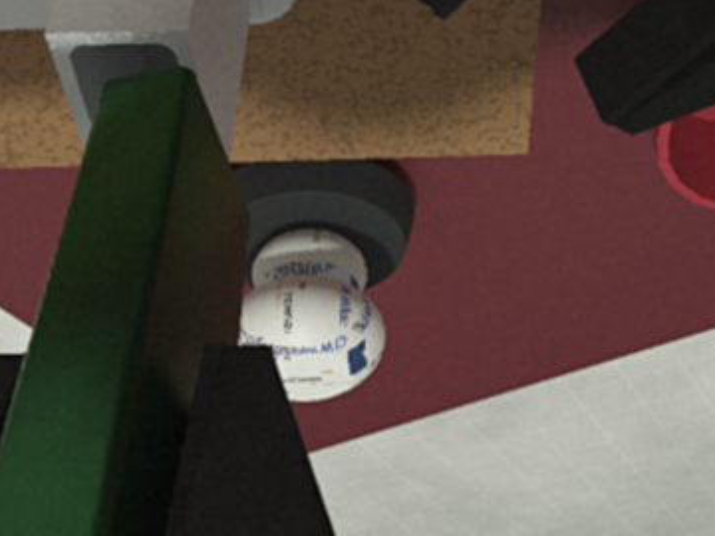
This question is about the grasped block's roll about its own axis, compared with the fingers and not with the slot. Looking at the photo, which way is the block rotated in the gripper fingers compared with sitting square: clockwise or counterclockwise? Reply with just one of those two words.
counterclockwise
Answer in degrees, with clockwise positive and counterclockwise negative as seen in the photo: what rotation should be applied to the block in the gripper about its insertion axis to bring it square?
+10°
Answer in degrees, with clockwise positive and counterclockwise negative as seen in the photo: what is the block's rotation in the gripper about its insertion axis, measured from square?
-10°
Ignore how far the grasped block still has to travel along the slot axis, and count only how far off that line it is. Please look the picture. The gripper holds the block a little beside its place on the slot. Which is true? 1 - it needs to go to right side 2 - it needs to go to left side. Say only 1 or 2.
2
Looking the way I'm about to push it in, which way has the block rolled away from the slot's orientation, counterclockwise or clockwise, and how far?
Counterclockwise, 10°.
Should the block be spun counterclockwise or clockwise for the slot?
Clockwise
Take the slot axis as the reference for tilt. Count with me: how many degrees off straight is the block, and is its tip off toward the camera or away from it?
9 degrees, away from the camera.
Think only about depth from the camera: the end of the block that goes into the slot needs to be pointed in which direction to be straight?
Toward the camera
